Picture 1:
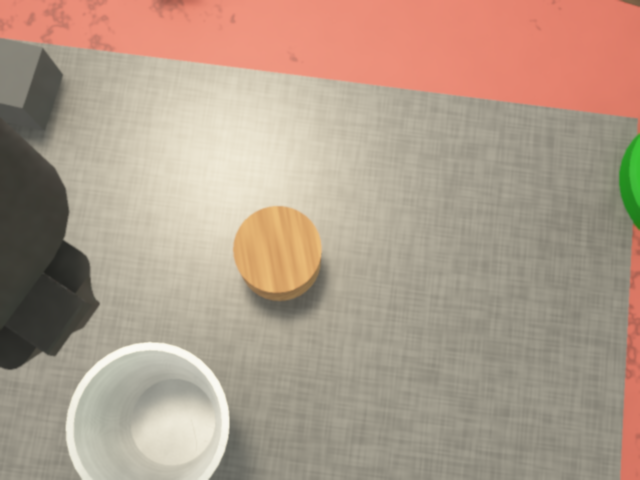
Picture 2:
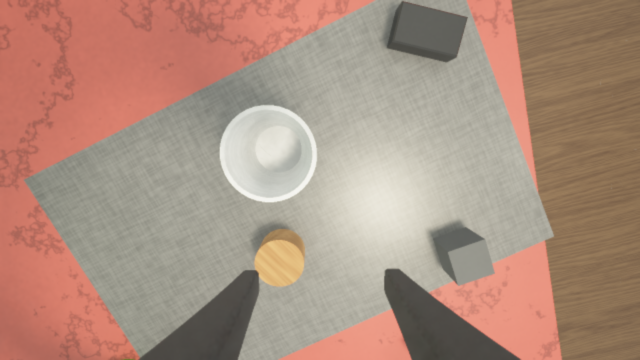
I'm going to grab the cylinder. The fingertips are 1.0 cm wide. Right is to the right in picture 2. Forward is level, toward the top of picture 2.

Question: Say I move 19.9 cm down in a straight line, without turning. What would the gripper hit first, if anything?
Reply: The cup
